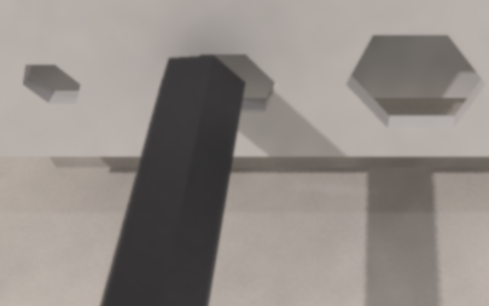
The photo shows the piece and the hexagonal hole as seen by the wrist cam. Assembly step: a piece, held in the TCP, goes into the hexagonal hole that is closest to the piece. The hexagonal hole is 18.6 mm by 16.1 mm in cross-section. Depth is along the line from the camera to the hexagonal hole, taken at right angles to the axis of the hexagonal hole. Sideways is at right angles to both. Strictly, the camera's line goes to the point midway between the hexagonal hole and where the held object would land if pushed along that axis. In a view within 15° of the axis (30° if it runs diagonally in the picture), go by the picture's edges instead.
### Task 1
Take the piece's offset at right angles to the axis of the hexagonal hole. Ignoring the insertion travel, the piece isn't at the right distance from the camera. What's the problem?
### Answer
It's too close to the camera.
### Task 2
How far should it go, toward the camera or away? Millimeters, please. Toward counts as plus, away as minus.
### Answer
-1.7 mm
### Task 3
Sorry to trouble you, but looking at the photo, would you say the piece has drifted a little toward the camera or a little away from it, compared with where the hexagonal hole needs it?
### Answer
toward
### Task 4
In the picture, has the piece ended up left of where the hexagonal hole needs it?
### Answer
Yes
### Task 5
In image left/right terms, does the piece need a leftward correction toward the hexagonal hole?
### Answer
No
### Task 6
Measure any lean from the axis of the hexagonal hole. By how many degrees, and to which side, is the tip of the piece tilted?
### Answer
5° to the left
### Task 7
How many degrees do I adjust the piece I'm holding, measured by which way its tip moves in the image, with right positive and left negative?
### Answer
5°
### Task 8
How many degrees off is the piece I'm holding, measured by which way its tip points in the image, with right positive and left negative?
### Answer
-5°
